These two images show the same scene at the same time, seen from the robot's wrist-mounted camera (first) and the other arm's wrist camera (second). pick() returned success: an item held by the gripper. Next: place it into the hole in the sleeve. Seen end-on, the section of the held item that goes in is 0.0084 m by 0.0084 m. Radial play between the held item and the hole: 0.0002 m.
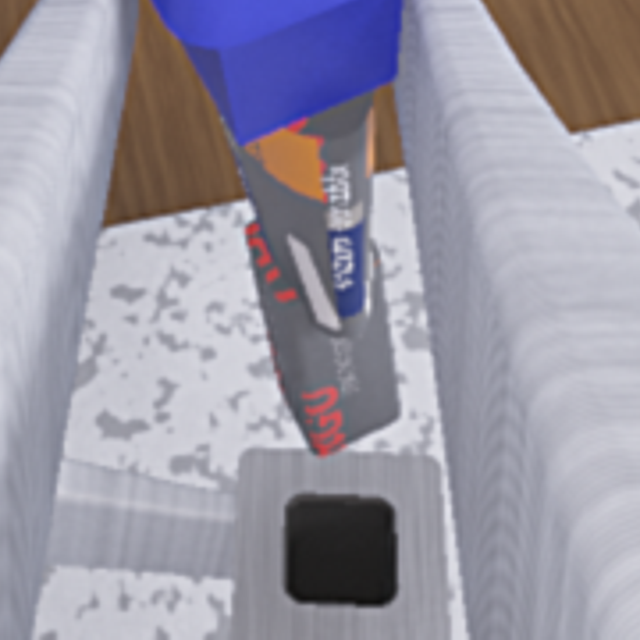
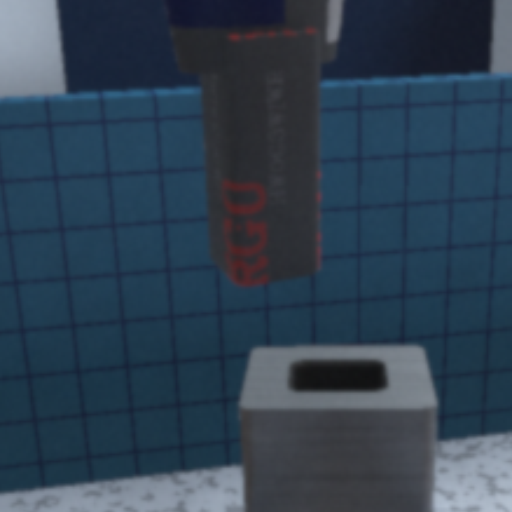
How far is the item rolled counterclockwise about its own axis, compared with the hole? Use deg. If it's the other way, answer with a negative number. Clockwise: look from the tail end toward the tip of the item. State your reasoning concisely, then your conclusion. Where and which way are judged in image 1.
Across its tip, its midline runs from (296, 421) to (382, 380)
Matched to the hole, that would run from (291, 402) to (387, 398)
So it's rolled about 26° counterclockwise
Answer: +26
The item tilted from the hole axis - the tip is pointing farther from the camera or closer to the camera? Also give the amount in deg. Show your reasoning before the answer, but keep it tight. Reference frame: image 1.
If it were straight, the item would be seen about 33° from end-on
It's seen about 32° from end-on
Its tail end leans 33 - 32 = 1° closer to the camera, so its tip points farther from the camera
Answer: 1° farther
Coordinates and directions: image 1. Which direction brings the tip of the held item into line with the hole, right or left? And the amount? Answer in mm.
1.0 mm right
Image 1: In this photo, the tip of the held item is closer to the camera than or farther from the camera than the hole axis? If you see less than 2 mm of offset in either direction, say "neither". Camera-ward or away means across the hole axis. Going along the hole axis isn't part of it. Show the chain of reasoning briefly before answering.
Image 1: tip at (339, 400), hole at (340, 548)
Image 2: tip at (264, 265), hole at (337, 375)
Let g be the gap along the axis, d the offset away from image 1's camera, and s the offset to the right in image 1
s ≈ -1.0 mm
In image 1 it looks 11.1 mm out along the axis: 0.47 g + 0.88 d + 0.01 s = 11.1
In image 2 it looks 10.1 mm out along the axis: 0.94 g + 0.03 d + 0.33 s = 10.1
Solving: g = 10.9 mm, d = 6.8 mm
Answer: farther
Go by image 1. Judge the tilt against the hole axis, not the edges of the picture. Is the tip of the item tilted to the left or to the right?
The tip is tilted to the right.
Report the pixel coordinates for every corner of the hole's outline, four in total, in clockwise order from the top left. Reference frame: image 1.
(289, 497), (391, 501), (394, 603), (287, 598)
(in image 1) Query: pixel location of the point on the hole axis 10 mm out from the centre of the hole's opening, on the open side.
(345, 483)
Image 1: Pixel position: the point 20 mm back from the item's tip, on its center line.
(312, 252)
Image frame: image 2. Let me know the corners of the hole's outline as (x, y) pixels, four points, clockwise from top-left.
(294, 360), (380, 360), (384, 390), (291, 391)
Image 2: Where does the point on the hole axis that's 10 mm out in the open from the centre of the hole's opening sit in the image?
(337, 273)
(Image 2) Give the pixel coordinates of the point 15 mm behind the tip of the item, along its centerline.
(259, 101)
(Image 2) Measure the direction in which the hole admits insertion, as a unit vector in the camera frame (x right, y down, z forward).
[0.01, 0.93, 0.36]
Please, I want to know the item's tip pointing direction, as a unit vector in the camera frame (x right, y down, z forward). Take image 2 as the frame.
[0.00, 0.87, 0.49]
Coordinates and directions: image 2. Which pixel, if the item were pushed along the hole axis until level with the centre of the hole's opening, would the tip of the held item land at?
(267, 377)
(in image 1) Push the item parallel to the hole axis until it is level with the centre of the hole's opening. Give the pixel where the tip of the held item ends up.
(334, 472)
